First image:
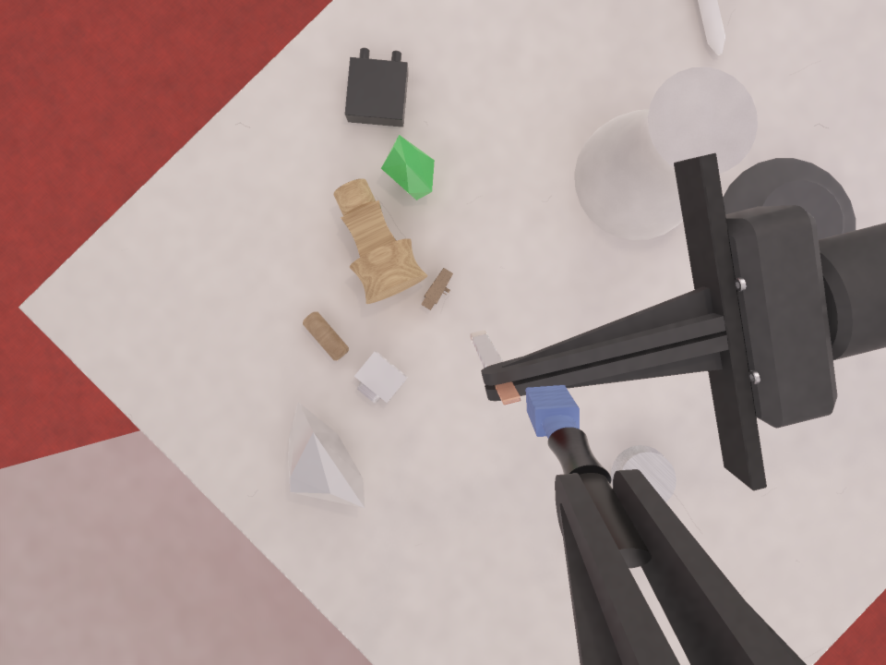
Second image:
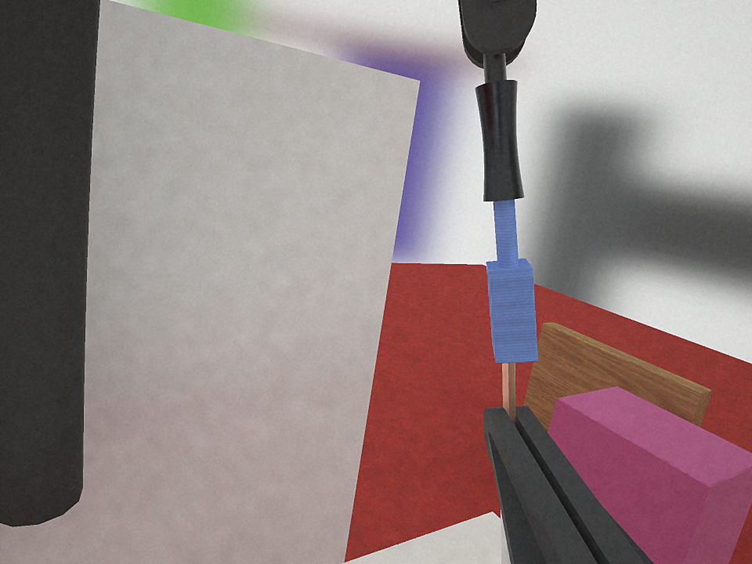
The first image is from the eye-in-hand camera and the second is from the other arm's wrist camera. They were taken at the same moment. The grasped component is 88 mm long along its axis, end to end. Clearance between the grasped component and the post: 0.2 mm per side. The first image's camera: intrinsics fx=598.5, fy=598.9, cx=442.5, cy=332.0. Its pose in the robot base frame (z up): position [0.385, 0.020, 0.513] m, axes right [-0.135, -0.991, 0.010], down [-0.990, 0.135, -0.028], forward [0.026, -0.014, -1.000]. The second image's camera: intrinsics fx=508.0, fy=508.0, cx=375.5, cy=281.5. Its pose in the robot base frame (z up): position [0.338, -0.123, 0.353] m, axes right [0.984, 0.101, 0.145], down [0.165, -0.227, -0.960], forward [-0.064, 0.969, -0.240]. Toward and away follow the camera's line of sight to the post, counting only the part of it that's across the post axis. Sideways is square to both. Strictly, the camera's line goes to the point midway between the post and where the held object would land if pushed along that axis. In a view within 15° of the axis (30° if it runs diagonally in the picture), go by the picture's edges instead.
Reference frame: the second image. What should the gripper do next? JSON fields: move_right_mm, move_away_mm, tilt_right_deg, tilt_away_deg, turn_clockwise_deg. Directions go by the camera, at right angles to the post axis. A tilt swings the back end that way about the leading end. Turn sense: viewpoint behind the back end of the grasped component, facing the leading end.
{"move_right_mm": -1.2, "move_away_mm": 11.0, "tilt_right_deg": 3, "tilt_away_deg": -2, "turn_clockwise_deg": -10}
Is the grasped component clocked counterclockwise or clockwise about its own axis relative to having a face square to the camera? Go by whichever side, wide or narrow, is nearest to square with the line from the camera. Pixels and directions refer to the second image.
counterclockwise
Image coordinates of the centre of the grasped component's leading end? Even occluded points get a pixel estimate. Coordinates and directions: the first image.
(545, 398)
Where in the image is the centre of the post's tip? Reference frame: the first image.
(511, 401)
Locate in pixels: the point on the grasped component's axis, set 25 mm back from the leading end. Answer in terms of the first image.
(561, 428)
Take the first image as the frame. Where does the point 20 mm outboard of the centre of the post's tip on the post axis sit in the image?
(522, 420)
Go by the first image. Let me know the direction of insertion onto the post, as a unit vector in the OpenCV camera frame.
[-0.04, -0.19, 0.98]
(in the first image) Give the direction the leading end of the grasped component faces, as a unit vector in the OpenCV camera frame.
[-0.01, -0.24, 0.97]
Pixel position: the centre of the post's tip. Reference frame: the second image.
(508, 341)
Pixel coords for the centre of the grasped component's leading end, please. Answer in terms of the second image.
(513, 352)
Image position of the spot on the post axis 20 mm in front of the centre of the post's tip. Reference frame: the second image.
(507, 261)
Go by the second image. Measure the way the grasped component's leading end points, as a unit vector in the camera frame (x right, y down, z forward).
[0.11, 0.98, 0.18]
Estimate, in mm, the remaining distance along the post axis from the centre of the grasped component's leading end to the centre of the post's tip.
1 mm
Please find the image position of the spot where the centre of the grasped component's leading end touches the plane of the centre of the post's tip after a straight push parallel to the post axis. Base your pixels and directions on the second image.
(514, 358)
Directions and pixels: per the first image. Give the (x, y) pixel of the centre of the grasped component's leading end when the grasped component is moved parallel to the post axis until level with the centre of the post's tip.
(545, 397)
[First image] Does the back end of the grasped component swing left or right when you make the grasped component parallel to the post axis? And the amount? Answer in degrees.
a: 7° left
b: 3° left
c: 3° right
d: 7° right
c
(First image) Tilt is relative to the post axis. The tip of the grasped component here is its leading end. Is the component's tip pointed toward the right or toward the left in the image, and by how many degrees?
Toward the right, 3°
